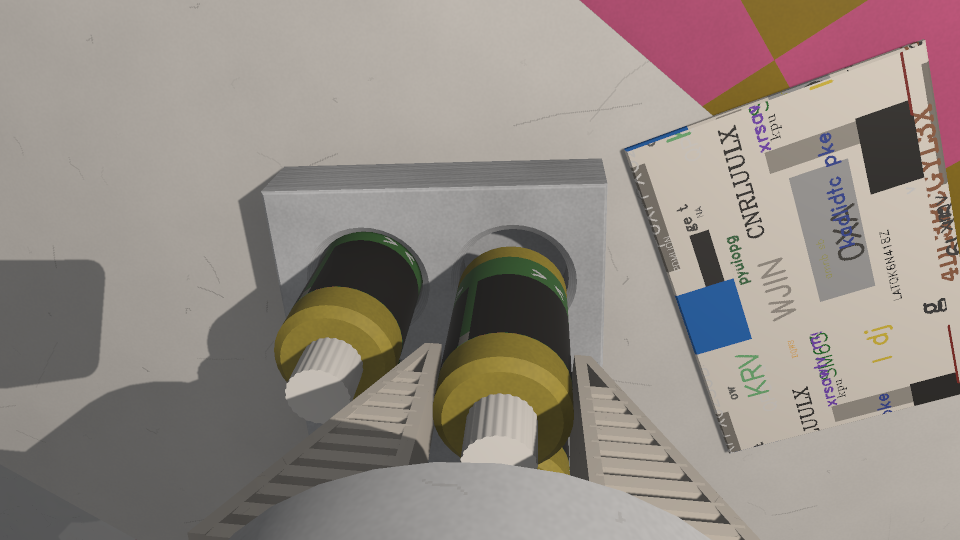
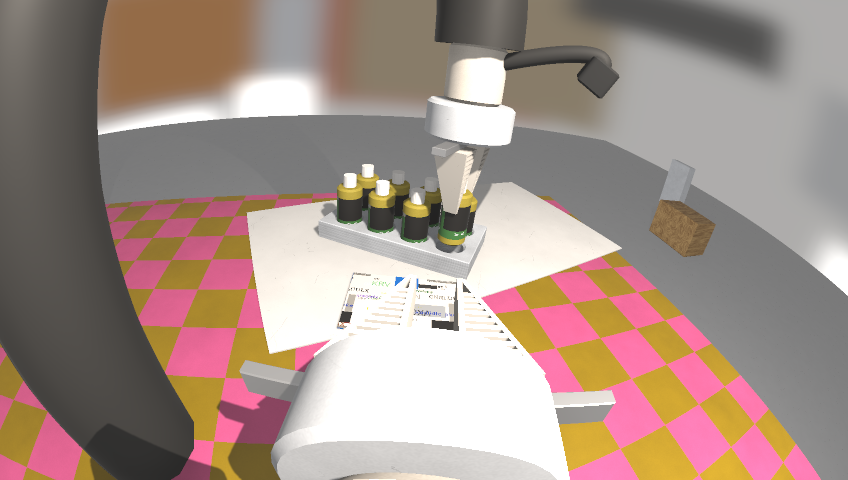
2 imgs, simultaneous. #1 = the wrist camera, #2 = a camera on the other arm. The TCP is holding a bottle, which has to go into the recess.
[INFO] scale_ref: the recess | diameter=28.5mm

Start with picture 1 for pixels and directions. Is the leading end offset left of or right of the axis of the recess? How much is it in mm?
0 mm
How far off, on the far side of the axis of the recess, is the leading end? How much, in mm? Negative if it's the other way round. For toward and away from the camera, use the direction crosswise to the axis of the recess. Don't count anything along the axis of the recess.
0
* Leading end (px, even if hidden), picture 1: [512, 292]
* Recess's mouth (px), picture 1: [513, 282]
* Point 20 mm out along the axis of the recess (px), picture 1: [510, 322]
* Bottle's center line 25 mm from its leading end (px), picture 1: [508, 346]
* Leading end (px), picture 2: [450, 239]
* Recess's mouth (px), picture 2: [449, 244]
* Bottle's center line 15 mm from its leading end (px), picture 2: [453, 226]
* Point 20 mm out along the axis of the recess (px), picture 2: [452, 226]
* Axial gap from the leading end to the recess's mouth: 6 mm
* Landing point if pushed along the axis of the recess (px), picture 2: [450, 244]
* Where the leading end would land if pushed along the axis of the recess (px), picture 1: [512, 281]
